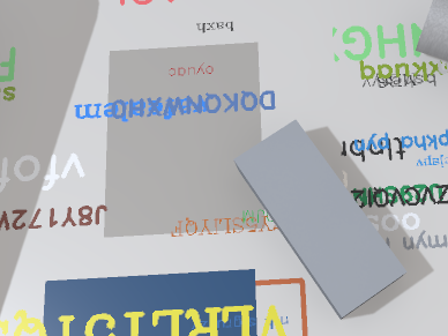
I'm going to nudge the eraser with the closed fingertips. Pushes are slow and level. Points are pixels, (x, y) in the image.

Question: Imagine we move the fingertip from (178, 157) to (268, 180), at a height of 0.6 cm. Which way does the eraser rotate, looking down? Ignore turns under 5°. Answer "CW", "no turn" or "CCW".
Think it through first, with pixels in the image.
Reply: In the image, it goes mostly right.
The center of mass is at (318, 218).
The push's line passes above the center of mass.
Pushing right, above the center of mass, turns it clockwise.
Answer: CW
